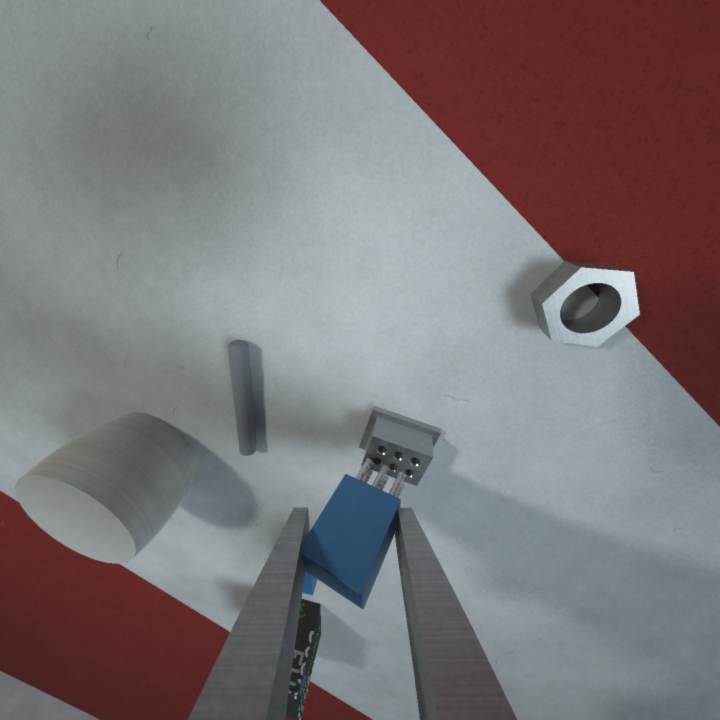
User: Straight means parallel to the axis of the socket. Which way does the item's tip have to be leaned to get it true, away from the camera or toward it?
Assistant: Away
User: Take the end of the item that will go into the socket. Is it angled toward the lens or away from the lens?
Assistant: Toward the lens
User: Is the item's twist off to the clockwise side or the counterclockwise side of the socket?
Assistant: counterclockwise
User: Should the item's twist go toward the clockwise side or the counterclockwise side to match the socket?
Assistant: clockwise
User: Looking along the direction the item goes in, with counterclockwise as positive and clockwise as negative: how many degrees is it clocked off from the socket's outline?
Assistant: 16°
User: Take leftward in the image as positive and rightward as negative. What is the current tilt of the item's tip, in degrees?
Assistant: -17°
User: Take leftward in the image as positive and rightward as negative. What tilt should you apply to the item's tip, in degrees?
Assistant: 17°
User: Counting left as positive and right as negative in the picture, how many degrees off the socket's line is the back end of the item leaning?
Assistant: 17°
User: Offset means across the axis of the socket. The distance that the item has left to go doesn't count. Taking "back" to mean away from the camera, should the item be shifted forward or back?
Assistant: forward
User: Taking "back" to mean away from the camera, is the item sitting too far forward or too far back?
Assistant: too far back
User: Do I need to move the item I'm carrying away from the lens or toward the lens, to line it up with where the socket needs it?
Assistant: I need to move it toward the lens.
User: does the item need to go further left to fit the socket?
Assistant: no
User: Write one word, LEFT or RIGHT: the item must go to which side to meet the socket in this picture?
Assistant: RIGHT
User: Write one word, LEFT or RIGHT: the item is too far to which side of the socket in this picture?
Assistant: LEFT
